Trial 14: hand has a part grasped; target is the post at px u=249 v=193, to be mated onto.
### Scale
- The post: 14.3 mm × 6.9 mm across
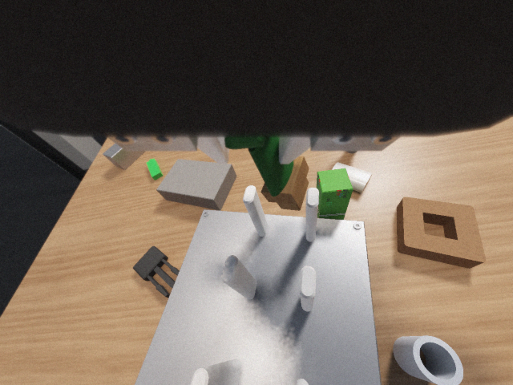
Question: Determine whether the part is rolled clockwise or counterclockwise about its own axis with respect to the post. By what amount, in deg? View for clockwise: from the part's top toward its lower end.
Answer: clockwise, 12°
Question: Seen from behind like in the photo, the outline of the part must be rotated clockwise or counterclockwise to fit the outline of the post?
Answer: counterclockwise
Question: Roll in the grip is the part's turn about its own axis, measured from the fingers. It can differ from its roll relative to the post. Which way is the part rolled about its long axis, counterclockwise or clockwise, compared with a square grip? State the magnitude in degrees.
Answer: clockwise, 24°
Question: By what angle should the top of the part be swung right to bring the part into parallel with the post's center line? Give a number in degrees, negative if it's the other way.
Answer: 16
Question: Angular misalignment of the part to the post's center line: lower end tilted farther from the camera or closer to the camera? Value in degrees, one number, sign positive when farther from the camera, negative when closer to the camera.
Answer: -4
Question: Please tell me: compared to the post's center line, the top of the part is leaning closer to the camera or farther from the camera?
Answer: farther
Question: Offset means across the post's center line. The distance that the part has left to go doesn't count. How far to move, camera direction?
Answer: 12 mm away from the camera.
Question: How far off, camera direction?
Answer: 12 mm too close to the camera.
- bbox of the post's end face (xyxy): [244, 185, 253, 201]
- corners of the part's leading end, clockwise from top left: [290, 181], [309, 181], [300, 211], [280, 209]
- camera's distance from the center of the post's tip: 12.5 cm
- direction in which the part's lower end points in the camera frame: [0.48, 0.53, 0.70]
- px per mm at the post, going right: 1.6
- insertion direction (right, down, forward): [0.21, 0.57, 0.80]
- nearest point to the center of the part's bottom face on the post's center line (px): [248, 191]
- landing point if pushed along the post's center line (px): [295, 197]
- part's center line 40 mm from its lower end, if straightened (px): [290, 139]
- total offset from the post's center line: 29 mm
